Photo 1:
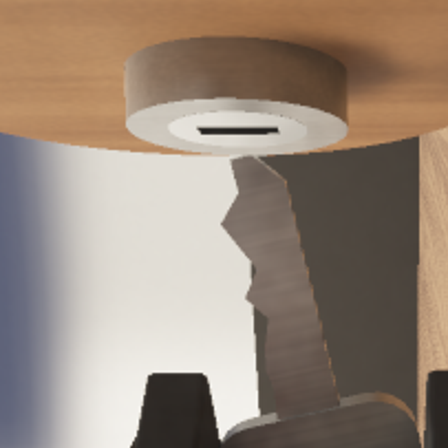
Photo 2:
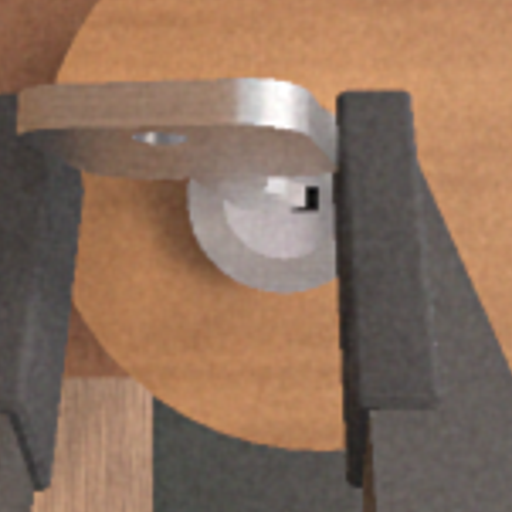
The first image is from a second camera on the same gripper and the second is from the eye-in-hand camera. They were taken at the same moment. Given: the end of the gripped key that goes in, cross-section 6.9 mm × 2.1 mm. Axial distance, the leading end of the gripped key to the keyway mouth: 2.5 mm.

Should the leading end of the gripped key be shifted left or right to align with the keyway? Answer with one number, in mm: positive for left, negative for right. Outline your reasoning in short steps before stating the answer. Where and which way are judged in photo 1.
Leading end at [241, 156], keyway at [238, 130]
Gap along the axis ≈ 2.5 mm
Pushed straight in, it lands at [241, 129]
Its miss has a component of 2.5 px right
Scale that way ≈ 10.83 px/mm
Offset = 2.5 / 10.83 = 0.2 mm
Final answer: 0.2
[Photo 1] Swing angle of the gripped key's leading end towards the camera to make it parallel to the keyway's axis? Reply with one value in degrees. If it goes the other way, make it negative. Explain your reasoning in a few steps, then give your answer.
If it were straight, the gripped key would be seen about 77° from end-on
It's seen about 93° from end-on
Its back end leans 93 - 77 = 16° farther from the camera, so its leading end points closer to the camera
Final answer: -16
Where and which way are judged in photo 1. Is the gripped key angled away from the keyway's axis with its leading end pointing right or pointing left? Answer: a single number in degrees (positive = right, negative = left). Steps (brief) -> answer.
Leading end at [241, 156]
20 mm back along its center line: [293, 359]
If it were straight, that would be at [245, 371]
The difference has a component of 49.6 px right
At about 10.32 px/mm, that's 49.6 / 10.32 = 4.8 mm
Its back end leans asin(4.8 / 20) = 14° that way, so its leading end points left
Final answer: -14
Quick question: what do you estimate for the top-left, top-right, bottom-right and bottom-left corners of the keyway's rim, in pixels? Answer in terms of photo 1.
[195, 126], [277, 125], [280, 133], [201, 134]
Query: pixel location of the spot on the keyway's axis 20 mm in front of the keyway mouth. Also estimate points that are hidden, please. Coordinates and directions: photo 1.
[242, 345]
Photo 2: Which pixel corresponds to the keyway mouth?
[284, 198]
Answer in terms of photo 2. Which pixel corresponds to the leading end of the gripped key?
[281, 203]
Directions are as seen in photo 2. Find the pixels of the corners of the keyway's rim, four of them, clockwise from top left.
[248, 186], [319, 185], [319, 211], [249, 212]
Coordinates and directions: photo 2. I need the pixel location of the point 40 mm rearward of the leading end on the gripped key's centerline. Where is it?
[171, 124]
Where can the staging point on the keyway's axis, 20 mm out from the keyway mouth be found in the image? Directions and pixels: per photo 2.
[285, 232]
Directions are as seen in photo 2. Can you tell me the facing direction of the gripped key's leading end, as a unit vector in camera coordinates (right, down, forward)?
[0.20, 0.15, 0.97]
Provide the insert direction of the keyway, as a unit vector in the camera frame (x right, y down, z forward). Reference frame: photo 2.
[-0.01, -0.15, 0.99]
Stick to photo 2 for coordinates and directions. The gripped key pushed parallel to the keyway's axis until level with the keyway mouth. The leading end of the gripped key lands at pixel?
[281, 200]
